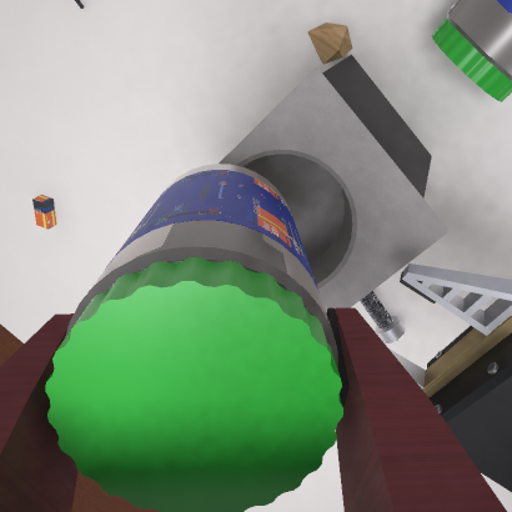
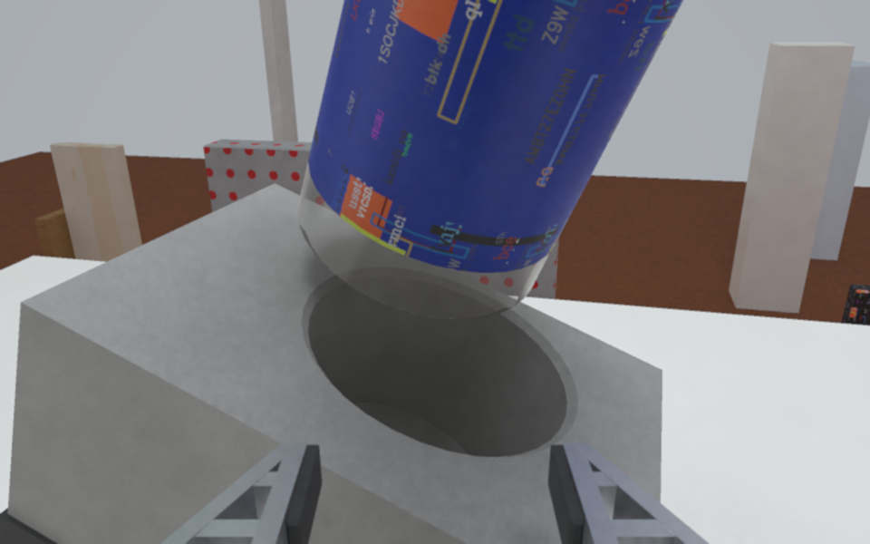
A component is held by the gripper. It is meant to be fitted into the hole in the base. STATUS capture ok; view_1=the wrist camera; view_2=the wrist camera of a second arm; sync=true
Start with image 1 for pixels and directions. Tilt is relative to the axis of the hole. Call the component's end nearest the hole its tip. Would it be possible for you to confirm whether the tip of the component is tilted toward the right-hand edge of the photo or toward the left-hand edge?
It is tilted toward the left-hand edge.
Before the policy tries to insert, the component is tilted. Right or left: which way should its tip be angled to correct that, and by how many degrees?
Right, 7.1 degrees
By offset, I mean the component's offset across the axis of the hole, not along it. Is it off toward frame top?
No
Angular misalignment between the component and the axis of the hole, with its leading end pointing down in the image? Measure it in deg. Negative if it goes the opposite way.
-5.5
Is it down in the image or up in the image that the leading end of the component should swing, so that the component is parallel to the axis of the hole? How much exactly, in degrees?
5.5 deg down
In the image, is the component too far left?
Yes
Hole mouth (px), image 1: (281, 227)
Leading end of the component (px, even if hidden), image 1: (223, 236)
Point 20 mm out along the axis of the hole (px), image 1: (278, 237)
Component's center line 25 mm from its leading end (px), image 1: (220, 255)
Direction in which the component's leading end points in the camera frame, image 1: [-0.04, -0.42, 0.91]
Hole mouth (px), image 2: (444, 347)
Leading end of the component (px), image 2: (418, 238)
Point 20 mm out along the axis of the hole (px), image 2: (473, 280)
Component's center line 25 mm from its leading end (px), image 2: (448, 156)
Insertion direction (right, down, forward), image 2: [-0.33, 0.83, 0.45]
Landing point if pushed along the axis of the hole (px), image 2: (399, 288)
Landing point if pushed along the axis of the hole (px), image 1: (228, 228)
